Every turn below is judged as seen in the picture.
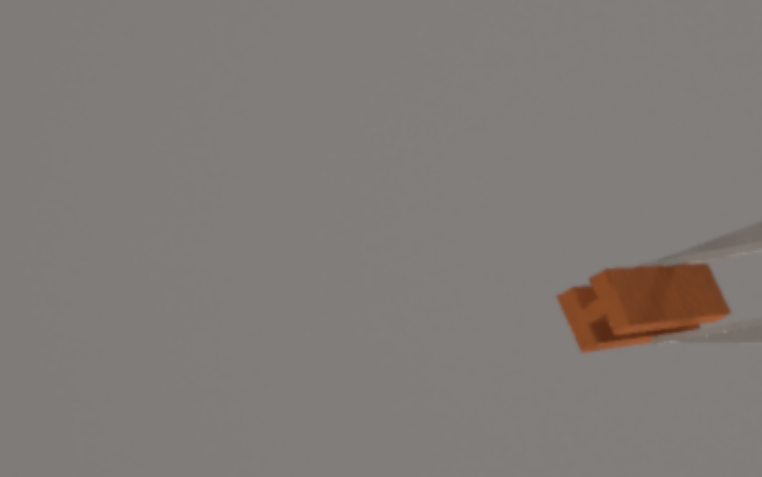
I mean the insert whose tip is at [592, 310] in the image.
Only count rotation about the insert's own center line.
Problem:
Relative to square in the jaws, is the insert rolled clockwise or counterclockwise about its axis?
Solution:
Counterclockwise

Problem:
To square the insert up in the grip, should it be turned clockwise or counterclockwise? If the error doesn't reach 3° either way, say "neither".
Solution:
Clockwise

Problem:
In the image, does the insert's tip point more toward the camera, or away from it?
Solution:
Toward
